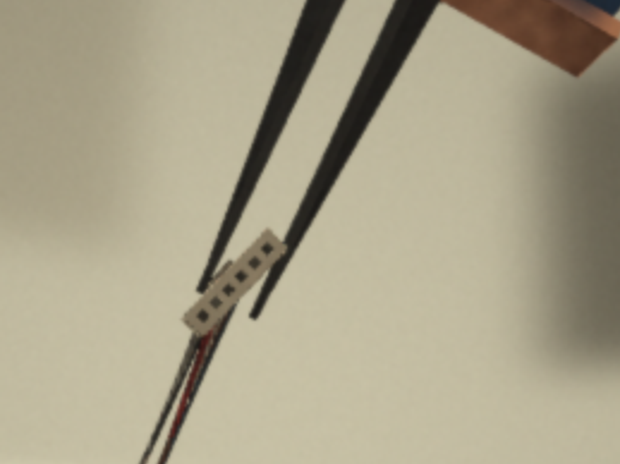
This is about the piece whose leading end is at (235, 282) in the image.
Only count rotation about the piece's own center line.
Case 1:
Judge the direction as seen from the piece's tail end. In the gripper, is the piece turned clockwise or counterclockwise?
counterclockwise
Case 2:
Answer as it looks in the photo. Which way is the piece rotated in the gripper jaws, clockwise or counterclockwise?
clockwise
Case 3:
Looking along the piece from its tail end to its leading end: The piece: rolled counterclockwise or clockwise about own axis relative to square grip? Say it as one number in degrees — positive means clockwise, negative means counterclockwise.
-18
